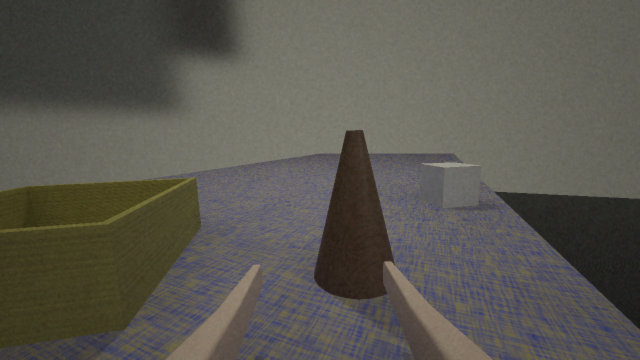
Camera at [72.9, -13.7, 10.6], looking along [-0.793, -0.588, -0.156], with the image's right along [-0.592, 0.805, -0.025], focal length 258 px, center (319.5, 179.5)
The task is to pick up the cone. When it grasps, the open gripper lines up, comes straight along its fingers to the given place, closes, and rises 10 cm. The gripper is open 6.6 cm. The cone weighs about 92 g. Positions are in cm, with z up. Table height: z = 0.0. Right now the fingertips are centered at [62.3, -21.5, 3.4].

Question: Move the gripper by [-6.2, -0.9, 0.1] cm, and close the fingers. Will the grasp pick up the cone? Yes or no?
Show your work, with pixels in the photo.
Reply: Open fingertips: [317, 235] and [404, 232]
Their height above the table: 3.5 cm
Way in: clear.
The fingers overlap it by 2.2 cm from their tips.
Width at the pads: 5.0 cm
Once gripped, the pads press on it about 20° from head-on.
Weight: about 92 g
Center of mass: [354, 233]
The pads can hold that.
Answer: Yes
